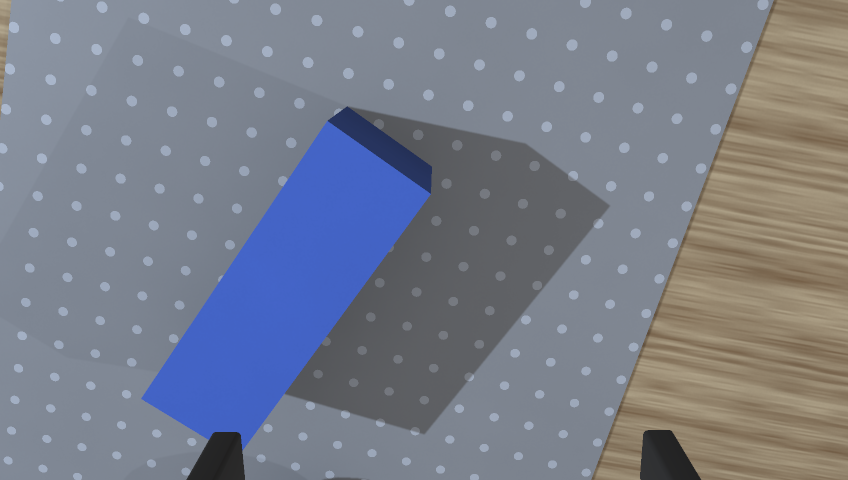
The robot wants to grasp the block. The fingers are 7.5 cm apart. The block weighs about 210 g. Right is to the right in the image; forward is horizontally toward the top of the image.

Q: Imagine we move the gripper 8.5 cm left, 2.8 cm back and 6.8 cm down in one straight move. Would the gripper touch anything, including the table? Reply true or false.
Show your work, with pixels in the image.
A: Path of the gripper's tip: (441, 455) to (150, 406)
Height above the table: 15.0 cm to 8.2 cm
Nothing is in the way.
Answer: false
